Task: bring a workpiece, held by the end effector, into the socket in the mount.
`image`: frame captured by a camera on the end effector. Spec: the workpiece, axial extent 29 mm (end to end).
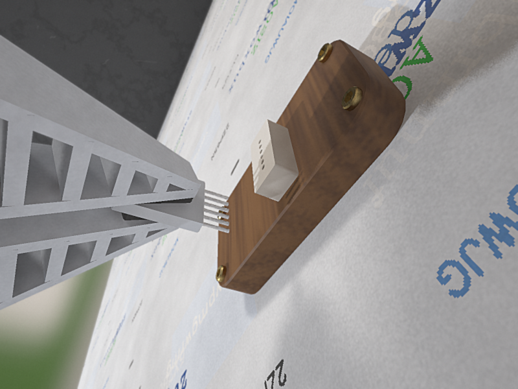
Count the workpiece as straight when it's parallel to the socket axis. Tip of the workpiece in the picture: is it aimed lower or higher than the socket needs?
higher

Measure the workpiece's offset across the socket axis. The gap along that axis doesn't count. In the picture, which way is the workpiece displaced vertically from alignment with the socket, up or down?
Down

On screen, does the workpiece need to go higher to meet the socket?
Yes

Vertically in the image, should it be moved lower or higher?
Higher
